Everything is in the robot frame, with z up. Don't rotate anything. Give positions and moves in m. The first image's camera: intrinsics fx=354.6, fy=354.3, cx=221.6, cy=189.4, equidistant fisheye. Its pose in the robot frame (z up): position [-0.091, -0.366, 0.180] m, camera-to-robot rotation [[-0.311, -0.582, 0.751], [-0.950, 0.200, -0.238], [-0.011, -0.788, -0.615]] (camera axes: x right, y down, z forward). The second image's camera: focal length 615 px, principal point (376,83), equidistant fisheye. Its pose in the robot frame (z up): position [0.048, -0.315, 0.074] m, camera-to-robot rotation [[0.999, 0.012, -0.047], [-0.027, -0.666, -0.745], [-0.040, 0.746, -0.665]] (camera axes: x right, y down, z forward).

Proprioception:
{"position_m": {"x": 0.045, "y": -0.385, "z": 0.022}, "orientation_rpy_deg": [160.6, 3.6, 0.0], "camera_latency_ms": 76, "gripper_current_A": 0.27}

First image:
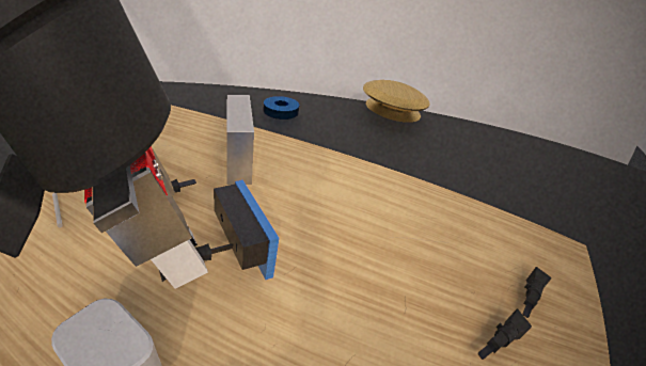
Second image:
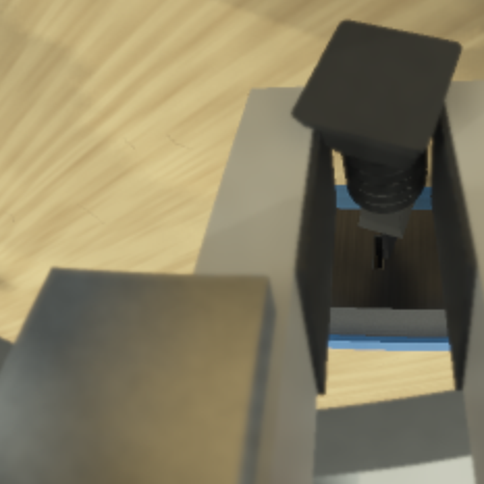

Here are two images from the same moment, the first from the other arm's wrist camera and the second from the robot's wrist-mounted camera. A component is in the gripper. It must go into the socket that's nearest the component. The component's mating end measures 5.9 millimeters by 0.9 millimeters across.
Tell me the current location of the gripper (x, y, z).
{"x": 0.045, "y": -0.385, "z": 0.022}
